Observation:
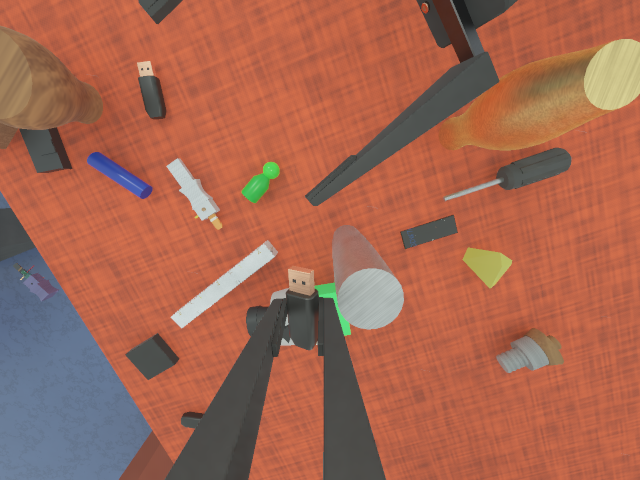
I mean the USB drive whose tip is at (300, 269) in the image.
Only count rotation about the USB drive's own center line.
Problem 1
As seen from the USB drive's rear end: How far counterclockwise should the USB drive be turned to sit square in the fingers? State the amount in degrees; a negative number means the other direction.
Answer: -26
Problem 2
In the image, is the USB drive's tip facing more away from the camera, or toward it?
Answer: toward
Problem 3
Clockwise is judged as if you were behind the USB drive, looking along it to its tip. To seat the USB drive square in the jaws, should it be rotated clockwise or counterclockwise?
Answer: clockwise
